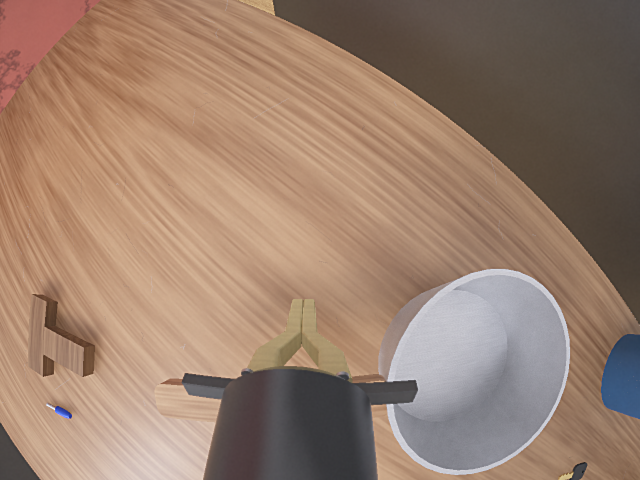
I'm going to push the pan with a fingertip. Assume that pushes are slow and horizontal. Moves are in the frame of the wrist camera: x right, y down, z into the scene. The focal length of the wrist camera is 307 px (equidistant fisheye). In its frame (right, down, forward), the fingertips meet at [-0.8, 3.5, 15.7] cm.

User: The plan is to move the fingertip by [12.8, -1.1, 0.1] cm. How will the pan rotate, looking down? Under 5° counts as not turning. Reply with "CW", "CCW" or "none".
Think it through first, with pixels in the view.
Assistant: The push goes from [303, 307] to [518, 279].
In the view, it goes mostly right.
The center of mass is at [452, 367]. Projected to the push's height, it's at [477, 381].
The push's line passes above the center of mass.
Pushing right, above the center of mass, turns it clockwise.
Answer: CW
